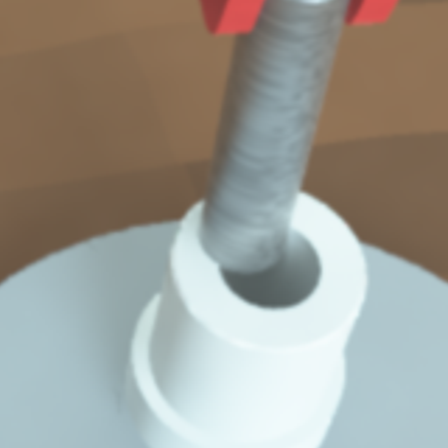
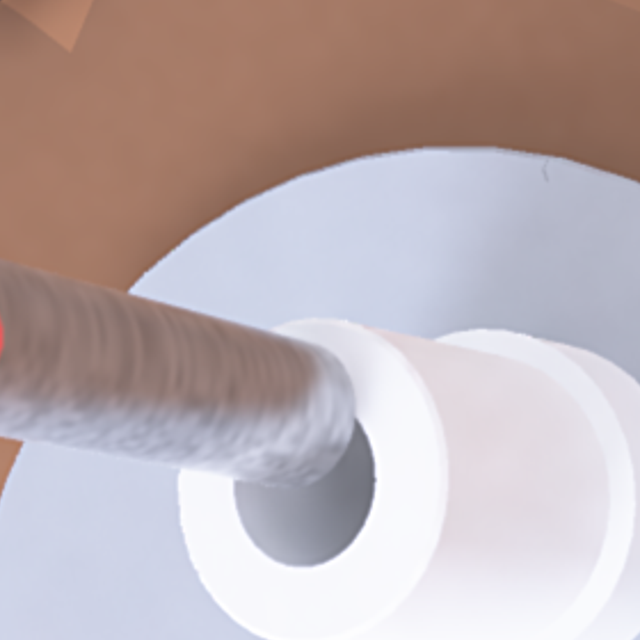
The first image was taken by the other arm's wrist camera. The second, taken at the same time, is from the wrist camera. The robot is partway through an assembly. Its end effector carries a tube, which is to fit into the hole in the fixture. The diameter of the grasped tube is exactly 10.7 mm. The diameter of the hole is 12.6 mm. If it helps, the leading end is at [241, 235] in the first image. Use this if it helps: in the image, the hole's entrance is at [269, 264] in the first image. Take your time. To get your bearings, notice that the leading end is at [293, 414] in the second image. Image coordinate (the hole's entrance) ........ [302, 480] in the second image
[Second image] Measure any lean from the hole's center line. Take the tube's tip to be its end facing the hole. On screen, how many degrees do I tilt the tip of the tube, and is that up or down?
2°, up
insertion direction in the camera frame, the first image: [-0.12, 0.59, 0.80]
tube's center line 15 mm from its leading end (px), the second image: [159, 384]
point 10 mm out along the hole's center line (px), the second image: [216, 469]
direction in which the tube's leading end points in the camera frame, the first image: [-0.09, 0.61, 0.79]
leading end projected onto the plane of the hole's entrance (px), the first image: [240, 239]
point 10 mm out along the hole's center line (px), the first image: [284, 218]
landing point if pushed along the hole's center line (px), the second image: [301, 415]

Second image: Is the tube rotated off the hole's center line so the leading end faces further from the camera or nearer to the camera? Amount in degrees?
1° nearer

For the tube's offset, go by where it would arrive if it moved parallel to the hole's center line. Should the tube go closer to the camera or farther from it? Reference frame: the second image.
Closer

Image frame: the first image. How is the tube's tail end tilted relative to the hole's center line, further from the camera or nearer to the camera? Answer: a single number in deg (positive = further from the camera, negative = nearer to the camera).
1

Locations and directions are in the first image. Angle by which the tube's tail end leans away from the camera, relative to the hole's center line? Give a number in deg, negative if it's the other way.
1

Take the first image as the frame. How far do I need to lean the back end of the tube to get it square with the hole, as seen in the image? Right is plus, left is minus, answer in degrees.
2°

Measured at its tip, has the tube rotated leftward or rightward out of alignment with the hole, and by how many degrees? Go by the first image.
Rightward, 2°
